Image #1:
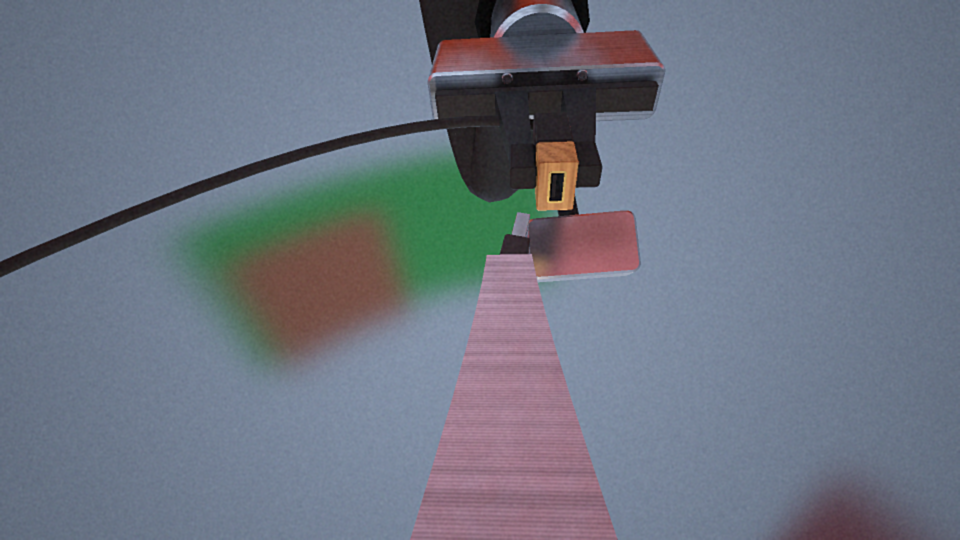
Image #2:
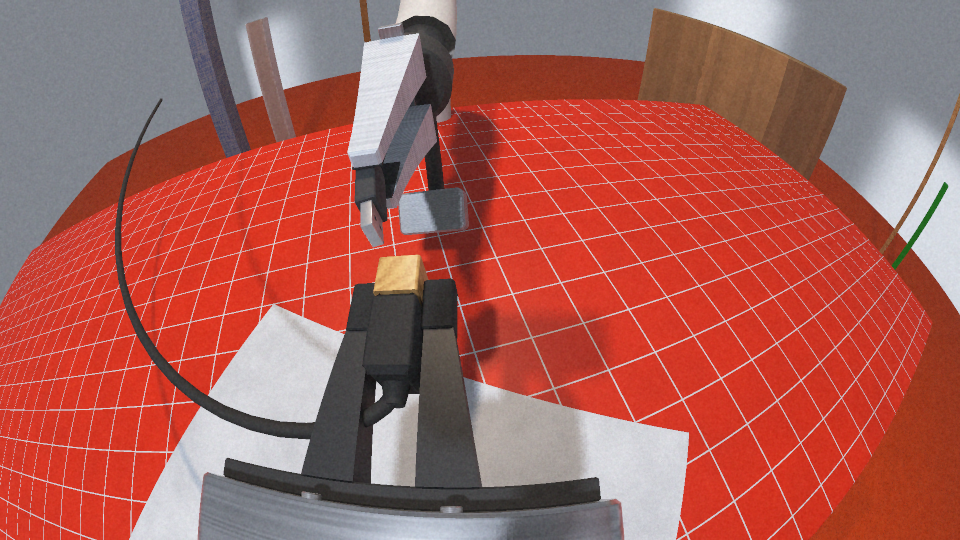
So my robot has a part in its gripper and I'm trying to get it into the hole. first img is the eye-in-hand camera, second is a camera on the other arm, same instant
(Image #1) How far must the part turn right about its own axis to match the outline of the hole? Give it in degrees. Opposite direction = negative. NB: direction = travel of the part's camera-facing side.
-4

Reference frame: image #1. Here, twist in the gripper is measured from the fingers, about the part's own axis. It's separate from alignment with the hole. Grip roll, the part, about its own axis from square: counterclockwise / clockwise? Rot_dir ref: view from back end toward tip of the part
Clockwise
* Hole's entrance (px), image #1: [556, 187]

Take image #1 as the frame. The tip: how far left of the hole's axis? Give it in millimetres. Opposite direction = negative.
+13.1

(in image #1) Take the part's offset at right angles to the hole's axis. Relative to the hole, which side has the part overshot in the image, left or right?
Left

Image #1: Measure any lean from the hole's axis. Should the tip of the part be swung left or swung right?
It should be swung left.

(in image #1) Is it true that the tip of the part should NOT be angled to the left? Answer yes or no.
no
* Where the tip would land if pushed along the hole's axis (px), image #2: [365, 265]

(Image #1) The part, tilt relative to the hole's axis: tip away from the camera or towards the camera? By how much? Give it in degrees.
2° towards

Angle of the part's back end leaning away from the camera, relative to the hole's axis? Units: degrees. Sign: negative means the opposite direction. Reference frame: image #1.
+2
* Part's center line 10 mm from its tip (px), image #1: [517, 245]

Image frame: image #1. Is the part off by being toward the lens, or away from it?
Away from the lens, 4.9 mm.

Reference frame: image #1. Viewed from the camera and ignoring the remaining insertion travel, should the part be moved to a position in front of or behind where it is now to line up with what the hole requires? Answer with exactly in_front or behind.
in_front
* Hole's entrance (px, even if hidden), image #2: [407, 275]
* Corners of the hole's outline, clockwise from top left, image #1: [550, 173], [564, 172], [561, 201], [548, 201]
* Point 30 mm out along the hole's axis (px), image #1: [565, 244]
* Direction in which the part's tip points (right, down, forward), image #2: [0.22, 0.80, -0.55]
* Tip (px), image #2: [372, 236]
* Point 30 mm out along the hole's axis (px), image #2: [415, 212]
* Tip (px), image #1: [522, 225]

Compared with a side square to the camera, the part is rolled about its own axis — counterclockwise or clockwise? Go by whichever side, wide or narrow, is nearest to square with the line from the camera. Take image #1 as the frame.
Counterclockwise
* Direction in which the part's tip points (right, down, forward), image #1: [0.23, -0.75, 0.62]
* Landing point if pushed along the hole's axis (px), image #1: [521, 202]

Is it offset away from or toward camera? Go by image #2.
Toward

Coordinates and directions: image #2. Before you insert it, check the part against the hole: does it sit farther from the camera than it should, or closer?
Closer

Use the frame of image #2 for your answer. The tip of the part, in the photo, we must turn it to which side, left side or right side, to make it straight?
left
